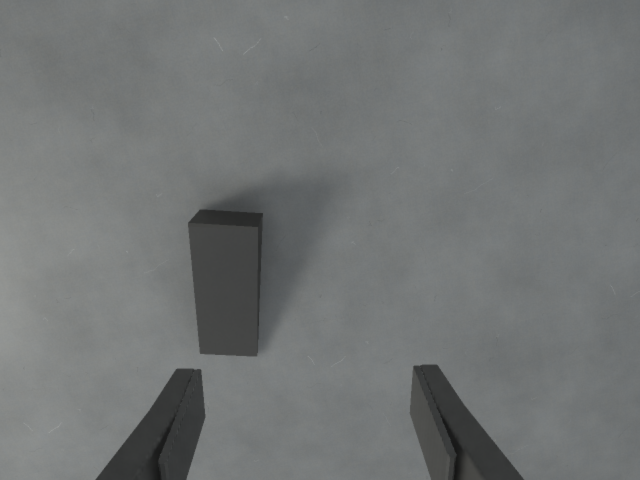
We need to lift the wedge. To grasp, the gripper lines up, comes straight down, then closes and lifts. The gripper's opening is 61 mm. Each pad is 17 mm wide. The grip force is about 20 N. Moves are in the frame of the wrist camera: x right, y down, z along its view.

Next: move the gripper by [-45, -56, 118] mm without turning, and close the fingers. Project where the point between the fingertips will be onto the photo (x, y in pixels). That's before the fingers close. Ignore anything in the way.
[231, 218]

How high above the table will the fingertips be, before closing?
16 mm

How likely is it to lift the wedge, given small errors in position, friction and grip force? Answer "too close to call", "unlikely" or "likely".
likely

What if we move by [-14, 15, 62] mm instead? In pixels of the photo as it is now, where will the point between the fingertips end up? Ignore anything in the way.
[279, 379]

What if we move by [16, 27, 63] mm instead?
[348, 405]

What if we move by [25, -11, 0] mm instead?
[392, 352]

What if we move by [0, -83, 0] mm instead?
[308, 110]

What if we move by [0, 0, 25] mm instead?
[309, 367]

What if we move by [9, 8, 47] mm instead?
[333, 371]

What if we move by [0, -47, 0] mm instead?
[308, 231]
